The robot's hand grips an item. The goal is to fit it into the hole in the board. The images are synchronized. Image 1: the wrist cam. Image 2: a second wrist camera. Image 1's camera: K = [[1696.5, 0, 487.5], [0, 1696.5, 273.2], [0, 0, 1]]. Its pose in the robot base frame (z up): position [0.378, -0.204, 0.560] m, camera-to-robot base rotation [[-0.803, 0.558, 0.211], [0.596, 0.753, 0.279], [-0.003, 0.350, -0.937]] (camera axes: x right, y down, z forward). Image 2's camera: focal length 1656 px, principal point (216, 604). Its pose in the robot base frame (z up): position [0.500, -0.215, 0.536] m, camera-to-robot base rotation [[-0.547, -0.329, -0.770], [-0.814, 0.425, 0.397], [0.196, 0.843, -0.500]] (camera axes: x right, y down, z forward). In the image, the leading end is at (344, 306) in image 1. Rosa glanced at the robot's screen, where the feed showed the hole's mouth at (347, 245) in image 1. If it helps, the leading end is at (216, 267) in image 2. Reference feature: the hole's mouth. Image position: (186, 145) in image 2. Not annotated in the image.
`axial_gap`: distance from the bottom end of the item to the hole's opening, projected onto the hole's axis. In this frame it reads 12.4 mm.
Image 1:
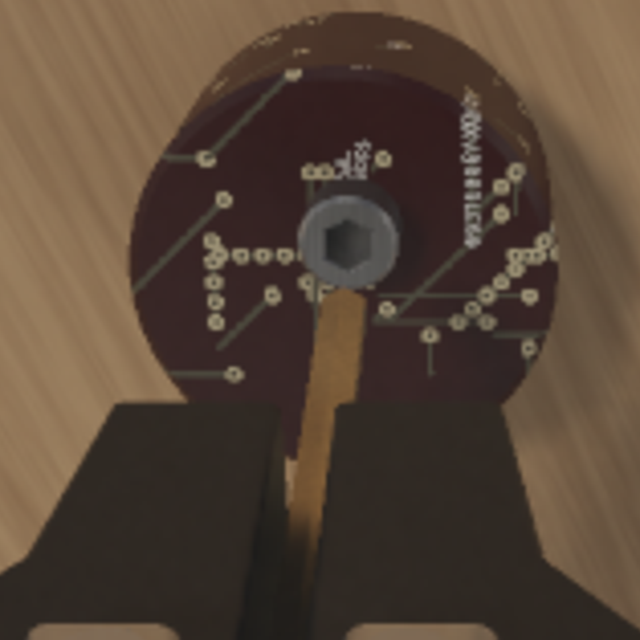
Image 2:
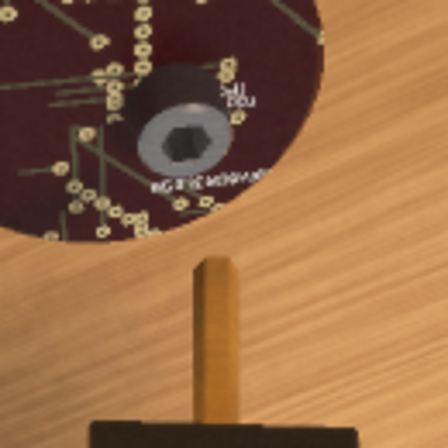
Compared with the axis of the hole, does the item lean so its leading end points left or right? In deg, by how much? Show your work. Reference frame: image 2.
Leading end at (216, 267)
10 mm back along its center line: (216, 370)
If it were straight, that would be at (243, 369)
The difference has a component of 26.3 px left
At about 13.7 px/mm, that's 26.3 / 13.7 = 1.9 mm
Its tail end leans asin(1.9 / 10) = 11° that way, so its leading end points right
=> 11° right
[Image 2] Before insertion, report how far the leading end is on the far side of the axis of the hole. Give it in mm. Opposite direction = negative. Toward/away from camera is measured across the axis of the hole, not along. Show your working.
Image 2: leading end at (216, 267), hole at (186, 145)
Image 1: leading end at (344, 306), hole at (347, 245)
Let g be the gap along the axis, d the offset away from image 2's camera, and s the offset to the right in image 2
s ≈ -0.2 mm
In image 2 it looks 9.3 mm out along the axis: 0.7 g + 0.71 d = 9.3
In image 1 it looks 0.8 mm across the axis (right is positive): 0.89 d - 0.46 s = 0.8
Solving: g = 12.5 mm, d = 0.8 mm
=> 0.8
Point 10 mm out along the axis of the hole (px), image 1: (336, 293)
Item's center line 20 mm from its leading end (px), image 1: (319, 490)
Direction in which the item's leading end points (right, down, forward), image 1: [0.00, -0.53, 0.85]
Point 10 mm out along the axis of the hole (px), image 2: (211, 237)
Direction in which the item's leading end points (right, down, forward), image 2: [0.00, -0.86, 0.52]
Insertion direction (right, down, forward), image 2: [-0.20, -0.84, 0.50]
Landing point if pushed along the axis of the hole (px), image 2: (185, 152)
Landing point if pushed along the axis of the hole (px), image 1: (357, 246)
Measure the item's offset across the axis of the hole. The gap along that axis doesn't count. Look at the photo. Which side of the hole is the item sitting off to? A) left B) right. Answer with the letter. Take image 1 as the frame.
B
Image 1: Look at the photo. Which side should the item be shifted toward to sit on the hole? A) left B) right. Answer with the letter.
A
